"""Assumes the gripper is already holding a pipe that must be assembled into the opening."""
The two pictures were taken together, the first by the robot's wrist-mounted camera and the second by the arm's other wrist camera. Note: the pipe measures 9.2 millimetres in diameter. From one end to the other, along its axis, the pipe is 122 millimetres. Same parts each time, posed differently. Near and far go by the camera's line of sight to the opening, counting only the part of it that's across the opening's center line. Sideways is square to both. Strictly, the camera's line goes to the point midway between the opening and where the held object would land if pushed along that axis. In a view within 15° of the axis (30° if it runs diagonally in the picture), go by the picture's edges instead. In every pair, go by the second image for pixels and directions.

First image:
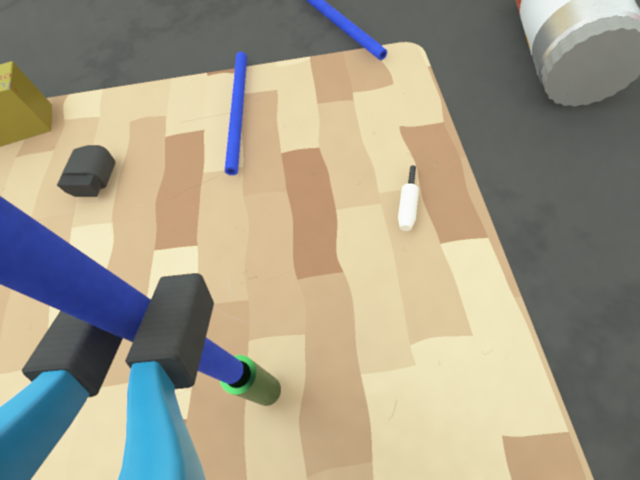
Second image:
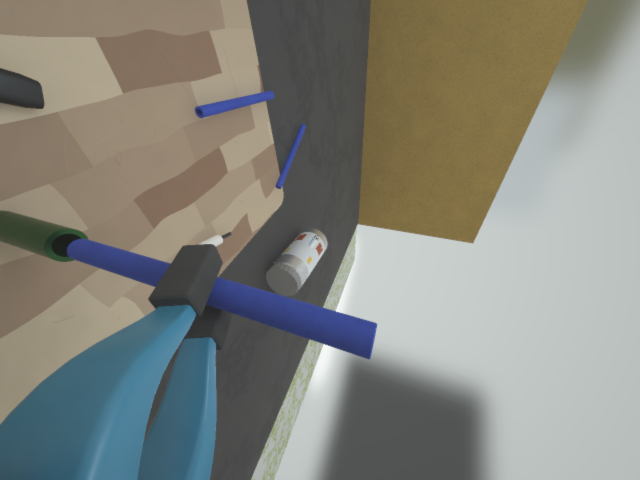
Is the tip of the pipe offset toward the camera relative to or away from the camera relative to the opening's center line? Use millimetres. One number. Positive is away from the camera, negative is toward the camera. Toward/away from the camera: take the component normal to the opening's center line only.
0

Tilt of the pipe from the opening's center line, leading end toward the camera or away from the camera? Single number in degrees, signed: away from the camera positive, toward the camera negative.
0

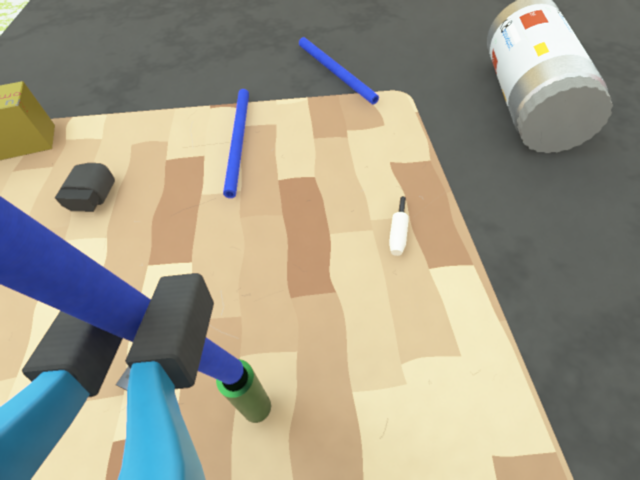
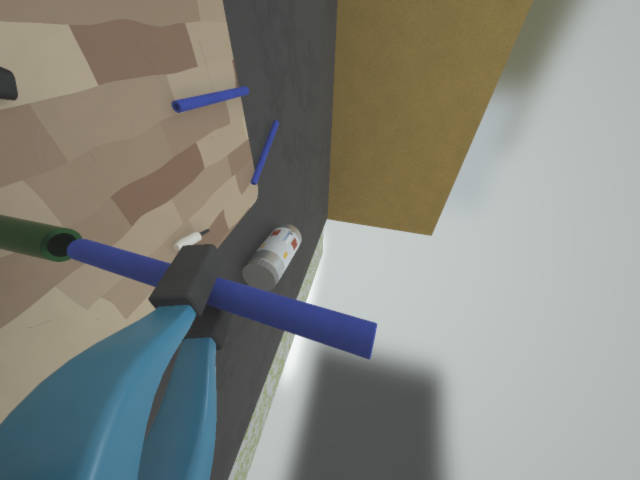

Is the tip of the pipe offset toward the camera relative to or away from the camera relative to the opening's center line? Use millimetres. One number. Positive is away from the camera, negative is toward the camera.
0

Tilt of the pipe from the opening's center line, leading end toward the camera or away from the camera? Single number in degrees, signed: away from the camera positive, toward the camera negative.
7
